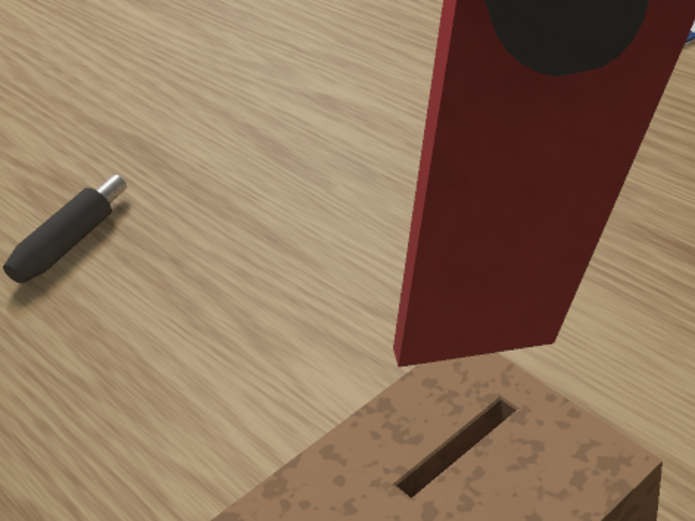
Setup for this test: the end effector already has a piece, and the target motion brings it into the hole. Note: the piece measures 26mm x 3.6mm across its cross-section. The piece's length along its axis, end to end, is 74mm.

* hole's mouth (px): (457, 445)
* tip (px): (474, 346)
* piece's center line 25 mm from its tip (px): (503, 250)
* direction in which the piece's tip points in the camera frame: [-0.17, 0.48, 0.86]
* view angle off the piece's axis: 33 degrees
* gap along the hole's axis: 25 mm
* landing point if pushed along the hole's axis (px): (487, 442)
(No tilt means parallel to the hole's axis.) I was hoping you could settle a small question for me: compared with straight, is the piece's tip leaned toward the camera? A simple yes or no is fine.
No
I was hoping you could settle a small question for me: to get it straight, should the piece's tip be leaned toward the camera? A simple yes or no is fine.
Yes
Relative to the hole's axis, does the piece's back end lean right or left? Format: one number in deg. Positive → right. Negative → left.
12
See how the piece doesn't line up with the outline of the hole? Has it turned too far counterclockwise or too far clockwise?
clockwise
